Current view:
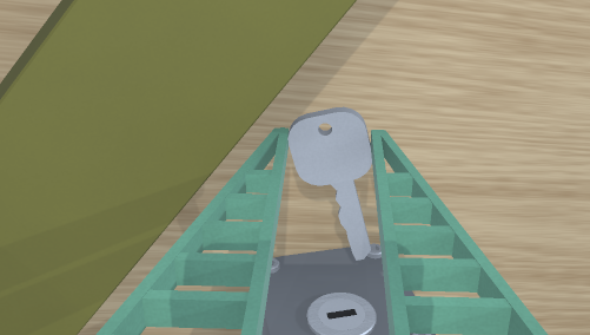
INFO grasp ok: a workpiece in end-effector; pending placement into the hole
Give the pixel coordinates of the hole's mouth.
(341, 314)
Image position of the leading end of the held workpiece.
(359, 257)
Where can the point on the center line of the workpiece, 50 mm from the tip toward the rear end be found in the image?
(323, 121)
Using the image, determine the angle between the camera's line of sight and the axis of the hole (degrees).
50°
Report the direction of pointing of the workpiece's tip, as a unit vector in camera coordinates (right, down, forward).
[0.23, 0.86, 0.45]
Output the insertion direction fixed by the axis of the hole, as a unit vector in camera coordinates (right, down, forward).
[-0.01, 0.91, 0.42]
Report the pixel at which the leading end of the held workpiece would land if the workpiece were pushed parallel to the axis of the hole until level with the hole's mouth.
(358, 282)
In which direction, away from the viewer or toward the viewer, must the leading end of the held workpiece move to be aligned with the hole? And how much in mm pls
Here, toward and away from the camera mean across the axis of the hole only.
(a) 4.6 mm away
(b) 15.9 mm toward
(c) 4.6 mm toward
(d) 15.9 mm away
b
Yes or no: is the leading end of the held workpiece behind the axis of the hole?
Yes
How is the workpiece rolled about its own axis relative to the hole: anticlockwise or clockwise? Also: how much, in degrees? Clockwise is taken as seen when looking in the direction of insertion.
Clockwise, 15°
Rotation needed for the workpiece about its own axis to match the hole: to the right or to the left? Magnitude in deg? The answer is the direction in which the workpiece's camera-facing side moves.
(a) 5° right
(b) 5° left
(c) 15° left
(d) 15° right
d
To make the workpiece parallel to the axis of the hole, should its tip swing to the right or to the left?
Left
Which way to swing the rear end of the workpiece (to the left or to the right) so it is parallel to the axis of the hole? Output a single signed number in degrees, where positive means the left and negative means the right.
-14
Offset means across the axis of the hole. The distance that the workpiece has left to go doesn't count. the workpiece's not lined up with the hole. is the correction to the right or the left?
to the left
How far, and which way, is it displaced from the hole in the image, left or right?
5.0 mm right
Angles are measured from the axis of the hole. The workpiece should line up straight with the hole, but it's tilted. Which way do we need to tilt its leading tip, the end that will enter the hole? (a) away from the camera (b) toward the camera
b
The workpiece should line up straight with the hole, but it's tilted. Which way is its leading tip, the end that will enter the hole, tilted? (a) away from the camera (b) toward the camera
a
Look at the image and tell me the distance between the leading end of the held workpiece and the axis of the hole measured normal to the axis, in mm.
16.6 mm
